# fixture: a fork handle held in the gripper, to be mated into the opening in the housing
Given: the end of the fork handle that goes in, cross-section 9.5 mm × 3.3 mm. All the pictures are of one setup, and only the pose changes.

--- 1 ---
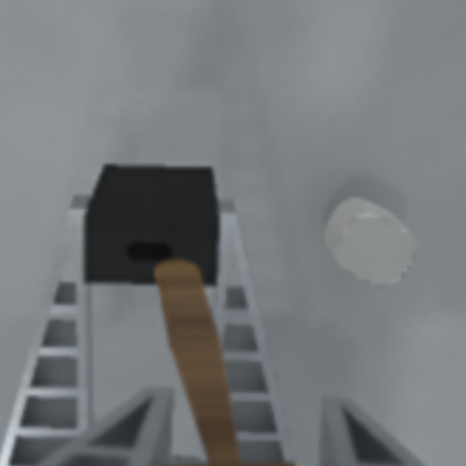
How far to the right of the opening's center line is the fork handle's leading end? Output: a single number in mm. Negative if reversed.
+6
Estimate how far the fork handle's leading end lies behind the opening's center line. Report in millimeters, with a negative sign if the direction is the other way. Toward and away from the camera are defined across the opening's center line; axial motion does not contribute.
+1
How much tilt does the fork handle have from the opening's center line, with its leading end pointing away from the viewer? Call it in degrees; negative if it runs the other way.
-0.1
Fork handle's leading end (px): [175, 264]
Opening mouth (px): [148, 251]
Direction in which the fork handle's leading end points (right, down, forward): [-0.11, -0.27, 0.95]
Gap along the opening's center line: 6 mm

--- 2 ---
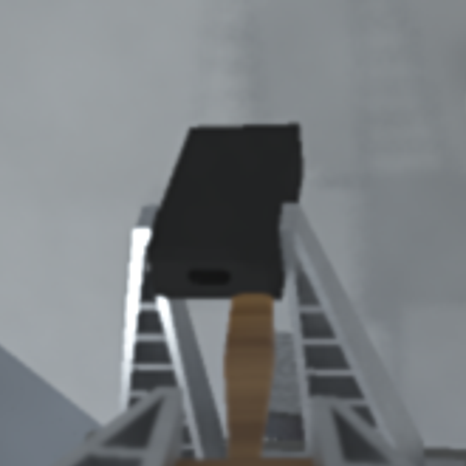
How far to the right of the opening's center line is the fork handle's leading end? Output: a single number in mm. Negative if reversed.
+11
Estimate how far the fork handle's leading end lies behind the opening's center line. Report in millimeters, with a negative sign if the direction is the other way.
-4
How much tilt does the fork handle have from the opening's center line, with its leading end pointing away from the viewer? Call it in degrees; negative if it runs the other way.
+26.7
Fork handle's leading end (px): [252, 297]
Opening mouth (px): [209, 277]
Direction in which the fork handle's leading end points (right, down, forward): [0.07, -0.17, 0.98]
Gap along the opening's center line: 8 mm

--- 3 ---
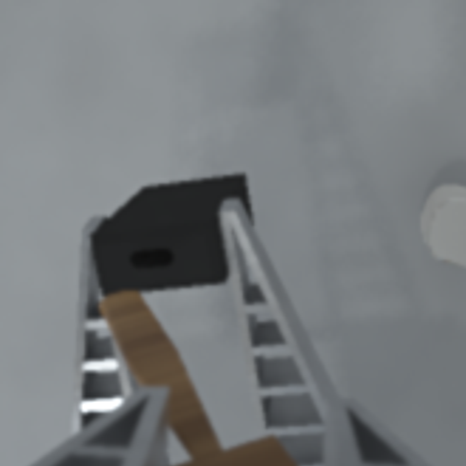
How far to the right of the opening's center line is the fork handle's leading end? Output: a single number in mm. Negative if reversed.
-4
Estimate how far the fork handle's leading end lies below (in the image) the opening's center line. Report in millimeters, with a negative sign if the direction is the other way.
+4
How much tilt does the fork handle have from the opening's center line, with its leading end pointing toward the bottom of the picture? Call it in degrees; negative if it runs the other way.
+3.6
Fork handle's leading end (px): [117, 297]
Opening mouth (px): [151, 258]
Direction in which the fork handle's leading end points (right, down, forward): [-0.24, -0.17, 0.96]
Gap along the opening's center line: 18 mm

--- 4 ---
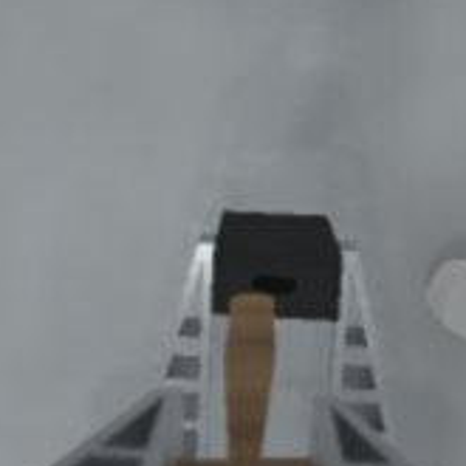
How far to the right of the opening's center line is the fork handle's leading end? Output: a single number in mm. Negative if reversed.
-5
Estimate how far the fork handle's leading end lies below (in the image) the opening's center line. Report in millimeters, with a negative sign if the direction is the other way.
-1
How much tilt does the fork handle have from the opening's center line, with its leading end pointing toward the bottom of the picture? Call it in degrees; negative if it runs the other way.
0.0
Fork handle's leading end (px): [252, 297]
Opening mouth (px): [274, 285]
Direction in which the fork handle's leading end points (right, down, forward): [0.07, -0.17, 0.98]
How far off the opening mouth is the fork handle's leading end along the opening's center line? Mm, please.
Hard to tell from nearly end-on: probably 0 to 18 mm. A side view would settle it.

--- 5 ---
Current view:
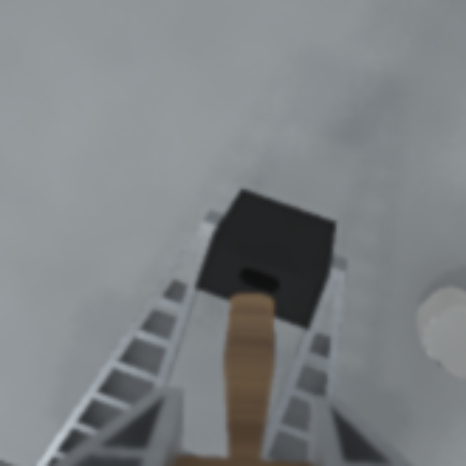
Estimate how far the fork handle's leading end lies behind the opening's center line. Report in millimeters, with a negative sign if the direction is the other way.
-4
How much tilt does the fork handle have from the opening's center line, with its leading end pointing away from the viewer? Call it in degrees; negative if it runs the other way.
+5.0
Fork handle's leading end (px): [252, 297]
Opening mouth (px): [259, 280]
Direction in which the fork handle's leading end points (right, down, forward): [0.07, -0.17, 0.98]
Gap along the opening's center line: 26 mm

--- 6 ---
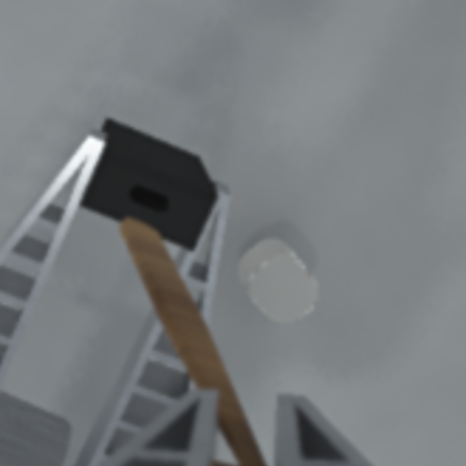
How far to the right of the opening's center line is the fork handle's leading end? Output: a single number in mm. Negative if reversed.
-4
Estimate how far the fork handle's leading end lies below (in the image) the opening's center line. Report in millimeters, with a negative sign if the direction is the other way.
-1
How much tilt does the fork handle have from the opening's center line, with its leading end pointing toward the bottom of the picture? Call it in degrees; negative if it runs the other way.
-10.2
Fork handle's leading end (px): [135, 225]
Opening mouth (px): [149, 199]
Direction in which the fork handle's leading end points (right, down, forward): [-0.27, -0.40, 0.88]
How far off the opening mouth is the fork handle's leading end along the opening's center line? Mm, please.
Hard to tell from nearly end-on: probably 11 to 34 mm. A side view would settle it.

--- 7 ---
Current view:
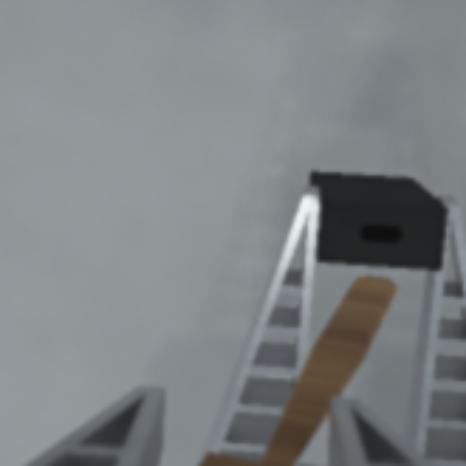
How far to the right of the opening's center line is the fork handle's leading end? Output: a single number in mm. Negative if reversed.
-4
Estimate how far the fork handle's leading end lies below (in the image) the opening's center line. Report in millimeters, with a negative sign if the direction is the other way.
+5
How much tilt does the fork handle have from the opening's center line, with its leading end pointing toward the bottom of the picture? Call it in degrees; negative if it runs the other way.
-4.2
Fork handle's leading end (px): [377, 281]
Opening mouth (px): [381, 234]
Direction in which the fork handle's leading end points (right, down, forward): [0.34, -0.24, 0.91]
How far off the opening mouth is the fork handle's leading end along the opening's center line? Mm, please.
Hard to tell from nearly end-on: probably 9 to 33 mm. A side view would settle it.

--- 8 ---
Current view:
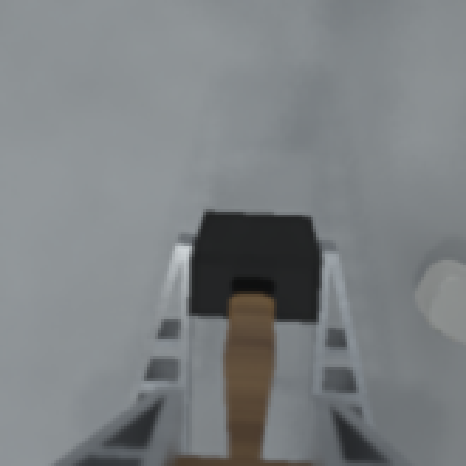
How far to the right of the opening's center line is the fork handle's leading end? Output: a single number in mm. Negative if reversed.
0
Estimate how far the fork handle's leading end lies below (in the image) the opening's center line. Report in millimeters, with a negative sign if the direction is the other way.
0
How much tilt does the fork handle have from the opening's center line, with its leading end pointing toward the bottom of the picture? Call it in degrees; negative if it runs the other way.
0.0
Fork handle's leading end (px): [252, 297]
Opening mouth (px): [252, 286]
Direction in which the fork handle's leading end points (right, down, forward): [0.07, -0.17, 0.98]
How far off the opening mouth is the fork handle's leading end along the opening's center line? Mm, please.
Hard to tell from nearly end-on: probably 0 to 15 mm. A side view would settle it.
